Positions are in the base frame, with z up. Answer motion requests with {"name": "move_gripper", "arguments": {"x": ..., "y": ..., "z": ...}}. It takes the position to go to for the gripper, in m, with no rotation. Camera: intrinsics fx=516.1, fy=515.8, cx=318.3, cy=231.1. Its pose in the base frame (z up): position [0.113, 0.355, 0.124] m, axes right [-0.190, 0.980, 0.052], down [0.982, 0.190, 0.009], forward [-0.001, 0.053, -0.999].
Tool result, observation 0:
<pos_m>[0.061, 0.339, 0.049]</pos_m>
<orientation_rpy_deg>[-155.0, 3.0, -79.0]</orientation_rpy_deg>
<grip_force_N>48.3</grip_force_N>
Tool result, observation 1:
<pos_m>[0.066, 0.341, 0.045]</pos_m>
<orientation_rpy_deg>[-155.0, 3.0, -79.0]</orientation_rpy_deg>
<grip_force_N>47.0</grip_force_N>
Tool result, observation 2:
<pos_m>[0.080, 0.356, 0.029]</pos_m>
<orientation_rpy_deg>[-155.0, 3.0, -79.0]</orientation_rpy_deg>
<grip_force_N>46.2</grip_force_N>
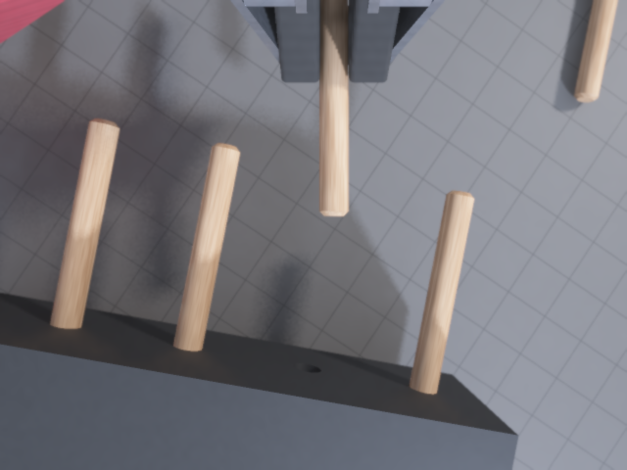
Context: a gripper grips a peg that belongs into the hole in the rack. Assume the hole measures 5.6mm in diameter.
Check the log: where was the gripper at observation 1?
[0.066, 0.341, 0.045]

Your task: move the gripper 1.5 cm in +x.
{"name": "move_gripper", "arguments": {"x": 0.095, "y": 0.356, "z": 0.029}}
